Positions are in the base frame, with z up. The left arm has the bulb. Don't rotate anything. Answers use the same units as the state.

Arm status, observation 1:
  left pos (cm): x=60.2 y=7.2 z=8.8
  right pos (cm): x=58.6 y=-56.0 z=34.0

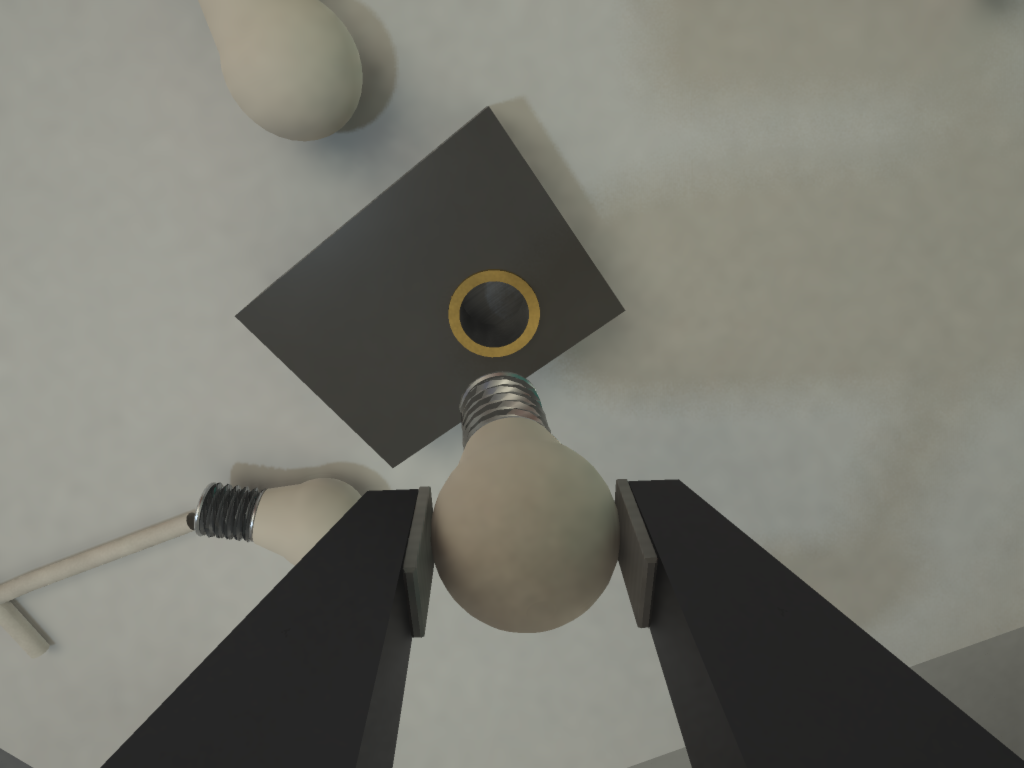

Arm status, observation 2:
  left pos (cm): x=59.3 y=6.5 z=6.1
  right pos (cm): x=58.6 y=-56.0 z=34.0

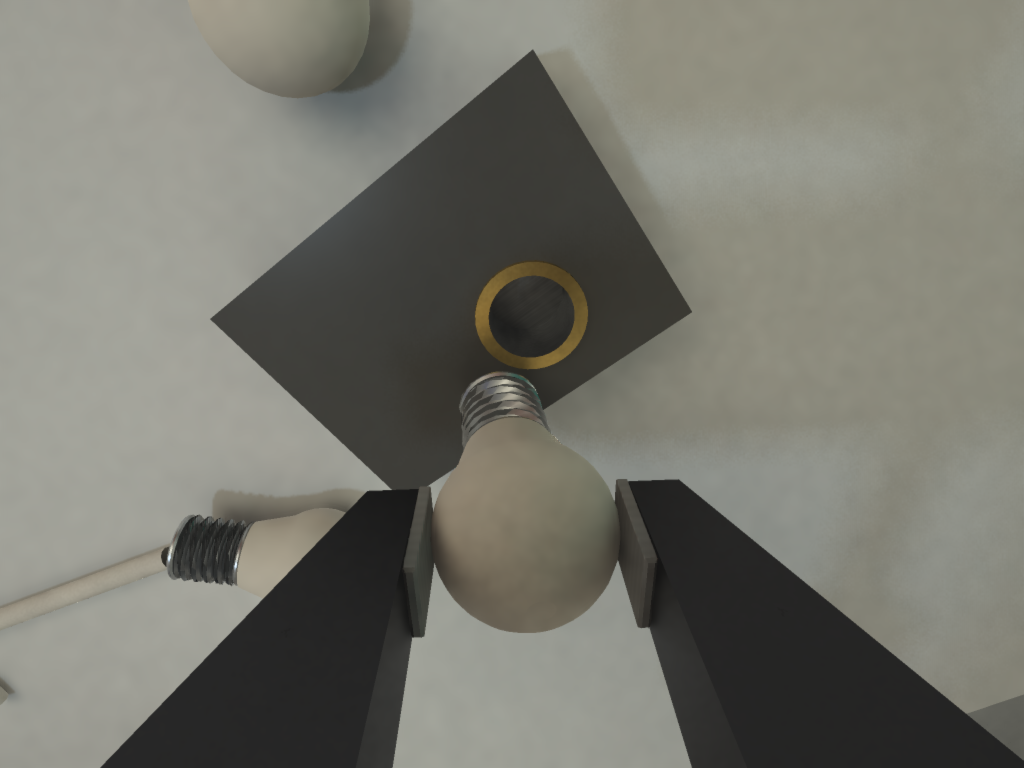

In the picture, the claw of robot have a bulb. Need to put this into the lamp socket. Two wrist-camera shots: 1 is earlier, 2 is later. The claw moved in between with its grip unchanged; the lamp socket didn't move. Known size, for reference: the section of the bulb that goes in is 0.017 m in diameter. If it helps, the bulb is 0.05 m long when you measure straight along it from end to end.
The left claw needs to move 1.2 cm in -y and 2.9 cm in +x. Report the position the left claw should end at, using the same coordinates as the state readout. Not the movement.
x=62.2 y=5.3 z=6.1
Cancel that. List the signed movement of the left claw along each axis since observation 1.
x=-0.9 y=-0.7 z=-2.7
